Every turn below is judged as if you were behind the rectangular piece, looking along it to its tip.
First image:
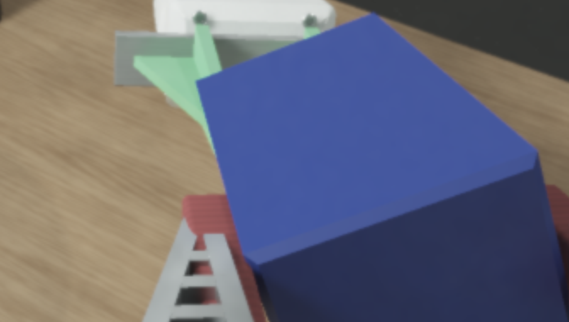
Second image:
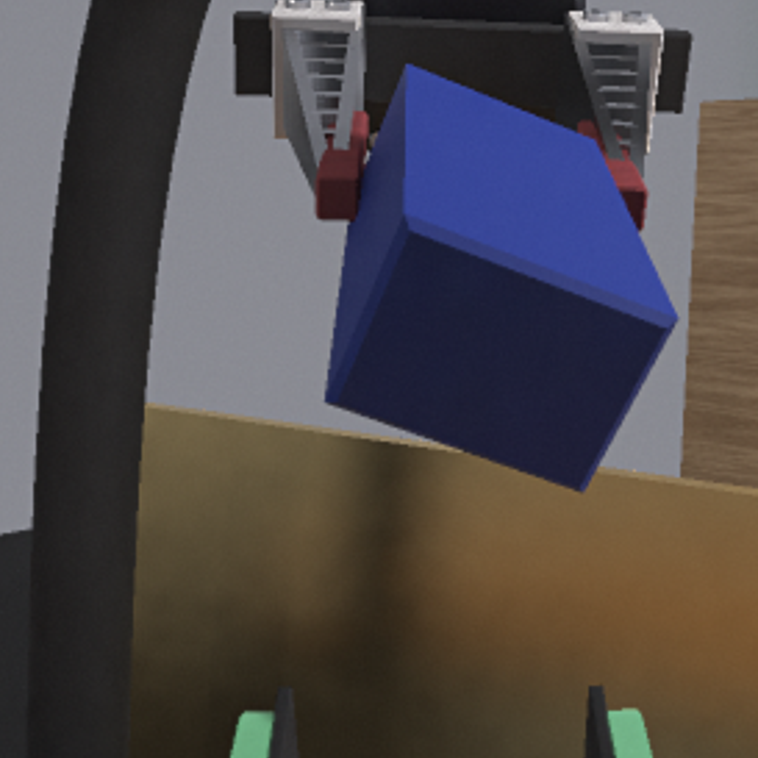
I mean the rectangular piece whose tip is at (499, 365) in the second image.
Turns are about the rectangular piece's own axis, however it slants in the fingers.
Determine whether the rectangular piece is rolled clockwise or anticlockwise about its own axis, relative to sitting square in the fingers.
Anticlockwise
